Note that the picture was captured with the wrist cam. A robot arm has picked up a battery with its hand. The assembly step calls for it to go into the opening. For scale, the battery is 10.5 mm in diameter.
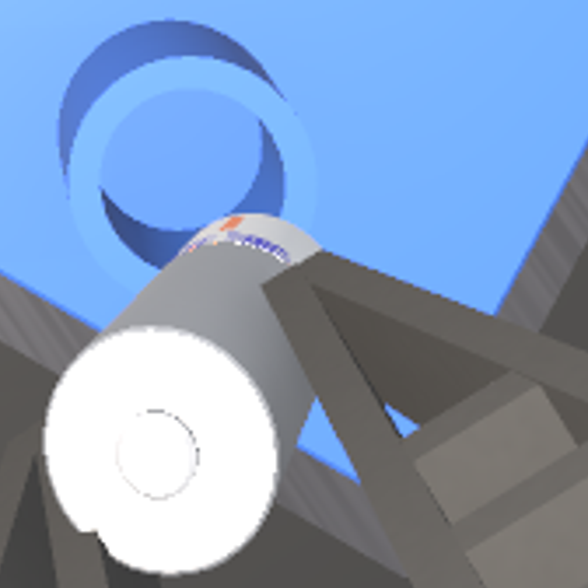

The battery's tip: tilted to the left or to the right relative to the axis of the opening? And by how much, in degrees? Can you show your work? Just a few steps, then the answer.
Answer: Tip at [256, 302]
30 mm back along its center line: [197, 393]
If it were straight, that would be at [333, 469]
The difference has a component of 132.7 px to the left
At about 20.44 px/mm, that's 132.7 / 20.44 = 6.5 mm
Its tail end leans asin(6.5 / 30) = 13° that way, so its tip points to the right
Final answer: 13° right

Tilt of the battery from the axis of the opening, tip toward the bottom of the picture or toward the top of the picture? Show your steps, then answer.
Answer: Tip at [256, 302]
30 mm back along its center line: [197, 393]
If it were straight, that would be at [333, 469]
The difference has a component of 68.0 px toward the top of the picture
At about 20.83 px/mm, that's 68.0 / 20.83 = 3.3 mm
Its tail end leans asin(3.3 / 30) = 6° that way, so its tip points toward the bottom of the picture
Final answer: Down

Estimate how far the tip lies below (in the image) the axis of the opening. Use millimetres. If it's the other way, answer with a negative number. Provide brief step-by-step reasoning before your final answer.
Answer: Tip at [256, 302], opening at [192, 182]
Gap along the axis ≈ 24.2 mm
Pushed straight in, it lands at [214, 208]
Its miss has a component of 25.8 px toward the bottom of the picture
Scale that way ≈ 14.51 px/mm
Offset = 25.8 / 14.51 = 1.8 mm
Final answer: 1.8
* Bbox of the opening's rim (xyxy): [100, 89, 284, 275]
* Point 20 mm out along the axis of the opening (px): [224, 254]
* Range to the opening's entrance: 18.9 cm
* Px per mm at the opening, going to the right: 14.3
